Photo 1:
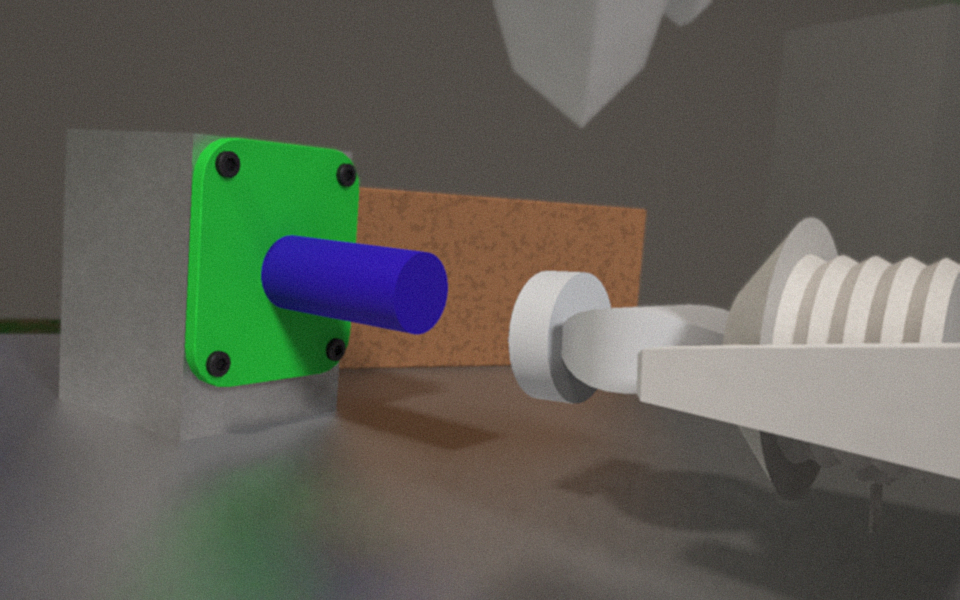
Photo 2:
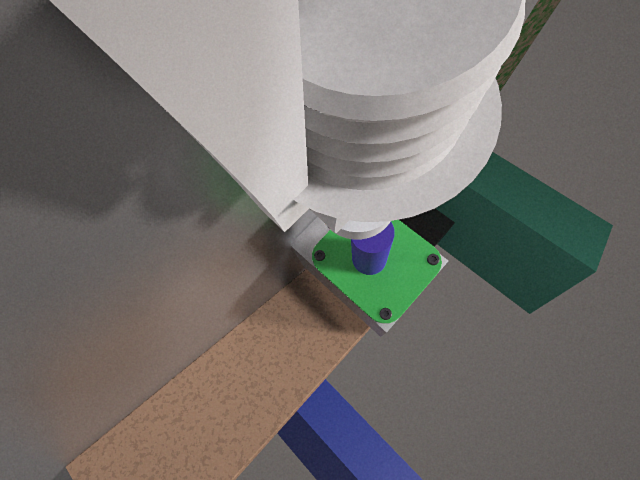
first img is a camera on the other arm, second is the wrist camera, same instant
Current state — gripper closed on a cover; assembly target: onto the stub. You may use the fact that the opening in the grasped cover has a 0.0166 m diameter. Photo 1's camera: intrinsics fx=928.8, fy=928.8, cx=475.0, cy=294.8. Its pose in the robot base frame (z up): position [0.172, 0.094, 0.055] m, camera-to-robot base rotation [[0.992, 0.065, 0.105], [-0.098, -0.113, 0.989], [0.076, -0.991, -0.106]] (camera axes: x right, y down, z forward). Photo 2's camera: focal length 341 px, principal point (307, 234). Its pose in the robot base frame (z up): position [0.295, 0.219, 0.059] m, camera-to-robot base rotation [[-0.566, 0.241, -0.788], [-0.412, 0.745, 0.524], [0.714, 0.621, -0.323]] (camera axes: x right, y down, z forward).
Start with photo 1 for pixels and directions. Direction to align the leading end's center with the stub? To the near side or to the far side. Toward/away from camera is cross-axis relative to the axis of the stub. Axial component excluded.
near side
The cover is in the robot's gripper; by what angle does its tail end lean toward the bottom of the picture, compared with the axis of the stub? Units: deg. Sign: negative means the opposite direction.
-4
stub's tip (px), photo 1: (421, 293)
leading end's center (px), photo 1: (543, 334)
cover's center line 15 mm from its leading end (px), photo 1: (617, 341)
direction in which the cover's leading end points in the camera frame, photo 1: [-0.81, -0.05, 0.59]
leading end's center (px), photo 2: (356, 202)
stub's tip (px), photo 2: (372, 232)
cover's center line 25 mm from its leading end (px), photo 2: (361, 163)
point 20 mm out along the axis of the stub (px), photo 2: (374, 211)
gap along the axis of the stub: 26 mm
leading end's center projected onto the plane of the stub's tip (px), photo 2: (356, 231)
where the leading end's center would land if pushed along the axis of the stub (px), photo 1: (432, 314)
